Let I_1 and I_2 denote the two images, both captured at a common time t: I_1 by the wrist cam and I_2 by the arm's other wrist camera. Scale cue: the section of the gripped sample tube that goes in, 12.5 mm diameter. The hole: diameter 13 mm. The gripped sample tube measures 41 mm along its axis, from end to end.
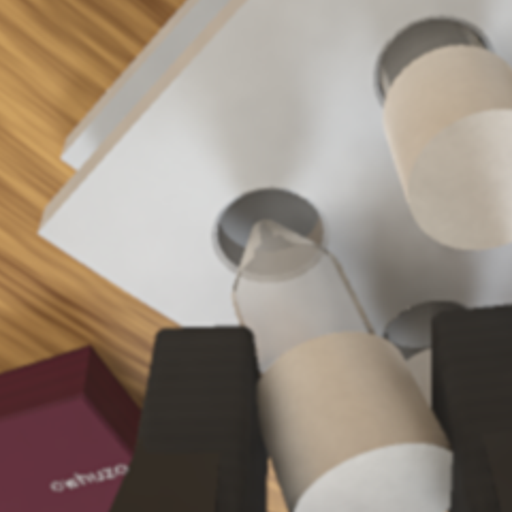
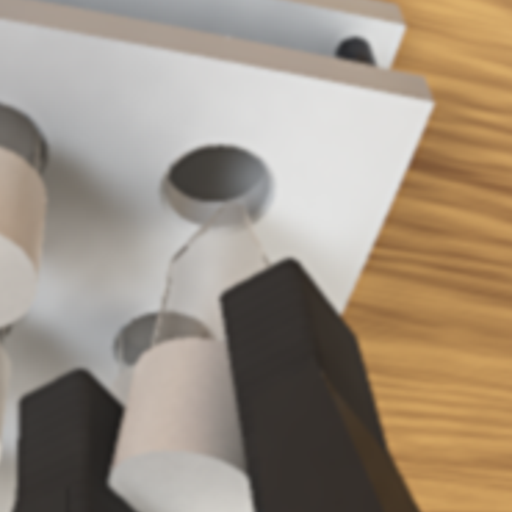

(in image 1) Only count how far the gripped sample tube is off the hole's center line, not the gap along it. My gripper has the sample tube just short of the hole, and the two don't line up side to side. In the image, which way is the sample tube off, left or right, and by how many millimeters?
Left, 0.6 mm

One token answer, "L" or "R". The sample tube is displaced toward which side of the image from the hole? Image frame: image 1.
L

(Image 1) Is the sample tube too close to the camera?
Yes.

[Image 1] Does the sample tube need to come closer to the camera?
No.

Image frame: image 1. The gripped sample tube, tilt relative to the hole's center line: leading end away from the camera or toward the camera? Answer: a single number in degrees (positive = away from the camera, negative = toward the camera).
-1.3

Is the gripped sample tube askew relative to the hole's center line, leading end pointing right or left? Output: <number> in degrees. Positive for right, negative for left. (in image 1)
-10.5
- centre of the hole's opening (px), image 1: [270, 236]
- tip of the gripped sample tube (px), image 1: [264, 230]
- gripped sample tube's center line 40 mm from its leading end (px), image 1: [375, 492]
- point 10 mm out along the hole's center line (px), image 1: [275, 288]
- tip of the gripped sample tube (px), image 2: [232, 211]
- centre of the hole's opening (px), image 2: [217, 190]
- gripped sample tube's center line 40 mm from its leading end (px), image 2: [185, 484]
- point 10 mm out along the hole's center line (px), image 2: [222, 243]
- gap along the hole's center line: 0.20 cm
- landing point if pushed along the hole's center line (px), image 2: [231, 201]
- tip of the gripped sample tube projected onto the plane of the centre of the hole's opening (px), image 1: [264, 221]

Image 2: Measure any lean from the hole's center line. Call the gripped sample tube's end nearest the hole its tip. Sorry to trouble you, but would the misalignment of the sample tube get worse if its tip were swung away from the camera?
No

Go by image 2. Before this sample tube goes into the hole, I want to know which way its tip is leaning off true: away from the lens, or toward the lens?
Toward the lens
